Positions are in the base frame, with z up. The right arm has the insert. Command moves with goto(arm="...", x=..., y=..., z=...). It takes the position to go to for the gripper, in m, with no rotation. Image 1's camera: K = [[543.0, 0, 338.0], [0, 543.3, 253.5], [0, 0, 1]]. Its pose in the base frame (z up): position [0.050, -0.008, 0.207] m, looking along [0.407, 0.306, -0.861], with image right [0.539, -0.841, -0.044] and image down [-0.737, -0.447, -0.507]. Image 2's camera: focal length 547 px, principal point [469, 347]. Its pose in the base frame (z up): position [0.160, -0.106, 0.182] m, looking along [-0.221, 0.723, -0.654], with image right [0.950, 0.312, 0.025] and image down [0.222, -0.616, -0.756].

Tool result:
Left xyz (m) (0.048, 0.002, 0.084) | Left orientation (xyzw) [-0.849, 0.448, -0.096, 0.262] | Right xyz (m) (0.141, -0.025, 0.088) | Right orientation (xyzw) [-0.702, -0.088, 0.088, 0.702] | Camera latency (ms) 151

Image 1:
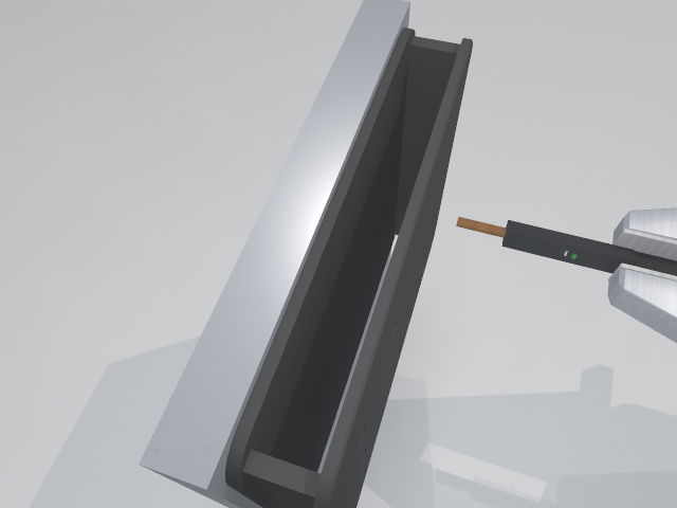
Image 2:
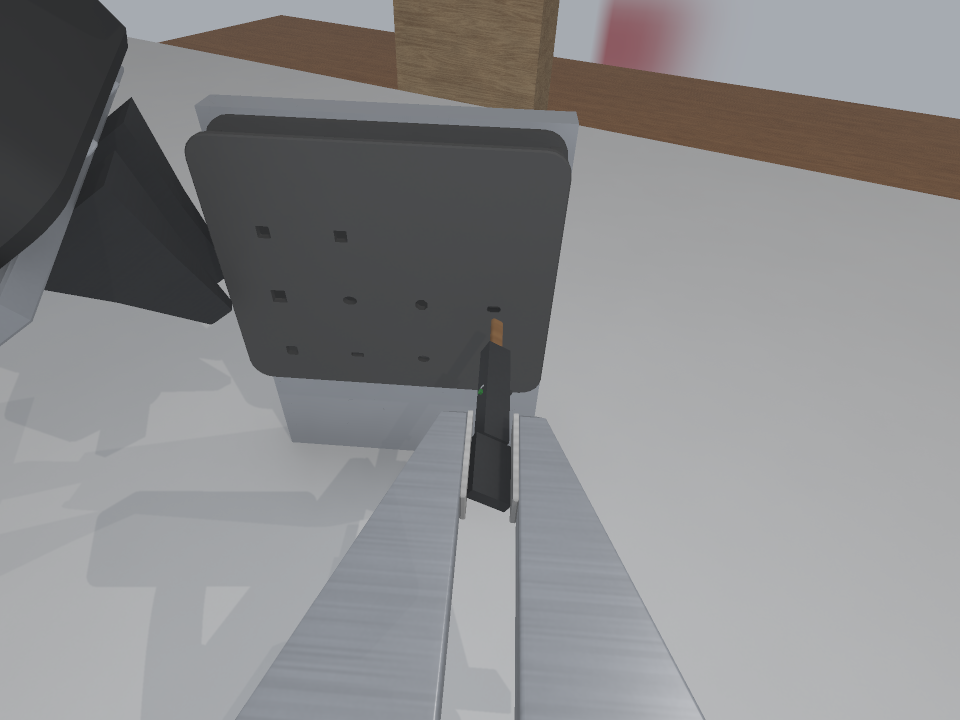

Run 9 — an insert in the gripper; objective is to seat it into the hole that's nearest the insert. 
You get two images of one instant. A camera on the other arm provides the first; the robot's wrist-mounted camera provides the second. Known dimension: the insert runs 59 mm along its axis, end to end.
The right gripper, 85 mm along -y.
goto(arm="right", x=0.141, y=-0.110, z=0.088)
